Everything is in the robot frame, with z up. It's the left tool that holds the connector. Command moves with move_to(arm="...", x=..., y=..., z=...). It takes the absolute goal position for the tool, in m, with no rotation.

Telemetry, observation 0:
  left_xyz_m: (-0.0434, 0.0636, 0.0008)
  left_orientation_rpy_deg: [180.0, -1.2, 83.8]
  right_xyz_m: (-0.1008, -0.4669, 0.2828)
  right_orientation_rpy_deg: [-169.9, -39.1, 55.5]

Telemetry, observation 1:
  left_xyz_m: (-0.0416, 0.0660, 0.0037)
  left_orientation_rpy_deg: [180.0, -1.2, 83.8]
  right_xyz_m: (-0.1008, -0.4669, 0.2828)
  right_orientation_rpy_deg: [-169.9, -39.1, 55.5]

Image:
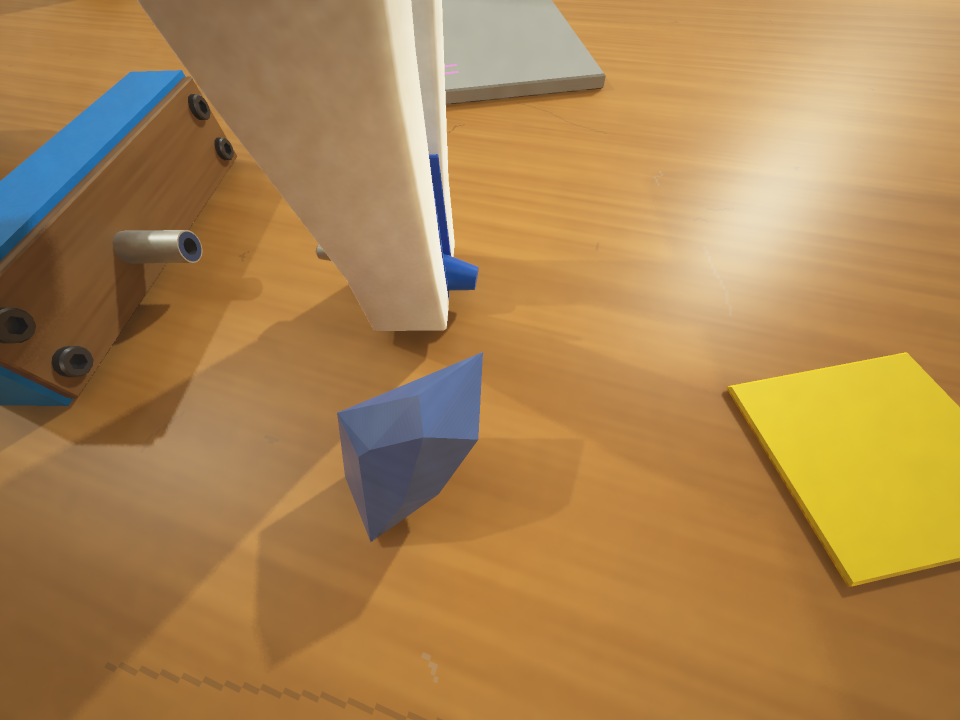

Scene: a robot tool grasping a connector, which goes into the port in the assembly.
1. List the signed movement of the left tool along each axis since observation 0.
(0.0018, 0.0024, 0.0029)
